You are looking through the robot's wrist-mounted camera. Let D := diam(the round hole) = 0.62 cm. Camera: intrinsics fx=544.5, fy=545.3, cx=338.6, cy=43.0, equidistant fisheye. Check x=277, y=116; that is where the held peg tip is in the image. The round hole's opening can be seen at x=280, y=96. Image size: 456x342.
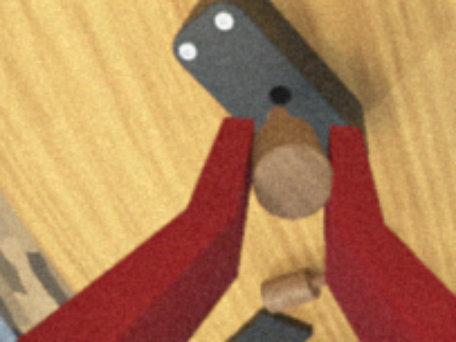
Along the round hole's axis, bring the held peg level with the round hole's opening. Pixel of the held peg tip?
x=280, y=95

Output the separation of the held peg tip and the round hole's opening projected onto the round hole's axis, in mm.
11.3

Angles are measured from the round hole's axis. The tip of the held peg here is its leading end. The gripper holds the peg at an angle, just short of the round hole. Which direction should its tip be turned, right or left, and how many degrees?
Right, 5 degrees

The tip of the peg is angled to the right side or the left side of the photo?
It is angled to the left side.

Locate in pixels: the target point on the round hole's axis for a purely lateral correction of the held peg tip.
x=277, y=117

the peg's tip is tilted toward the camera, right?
no

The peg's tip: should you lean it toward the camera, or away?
toward

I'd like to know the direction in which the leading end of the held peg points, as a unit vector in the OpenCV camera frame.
[-0.16, -0.11, 0.98]

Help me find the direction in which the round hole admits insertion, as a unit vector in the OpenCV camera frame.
[-0.03, -0.40, 0.92]
